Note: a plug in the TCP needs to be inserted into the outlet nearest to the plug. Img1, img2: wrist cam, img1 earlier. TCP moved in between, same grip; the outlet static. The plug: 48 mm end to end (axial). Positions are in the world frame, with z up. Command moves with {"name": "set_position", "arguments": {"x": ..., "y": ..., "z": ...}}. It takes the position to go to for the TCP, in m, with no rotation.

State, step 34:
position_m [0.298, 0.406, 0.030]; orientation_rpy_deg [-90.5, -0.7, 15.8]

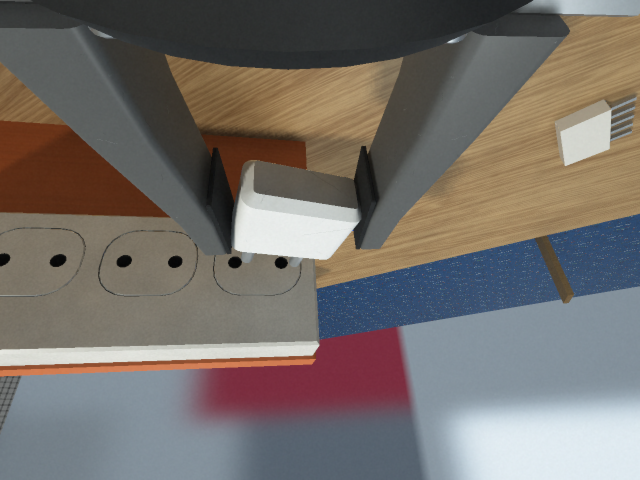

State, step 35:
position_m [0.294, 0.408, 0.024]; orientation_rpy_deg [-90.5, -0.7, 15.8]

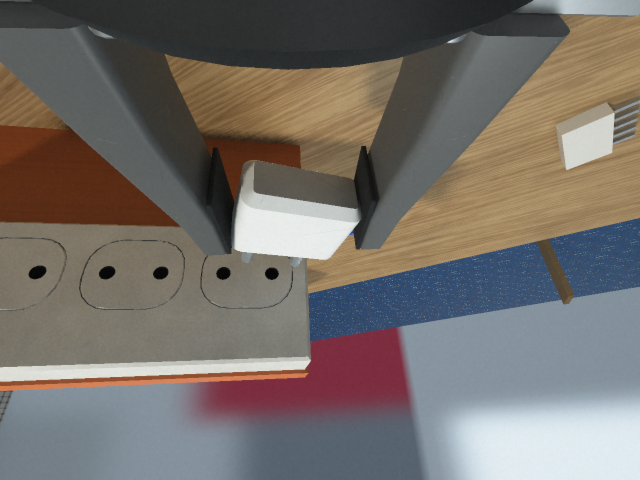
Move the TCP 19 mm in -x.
{"name": "set_position", "arguments": {"x": 0.275, "y": 0.408, "z": 0.024}}
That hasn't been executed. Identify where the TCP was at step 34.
[0.298, 0.406, 0.030]
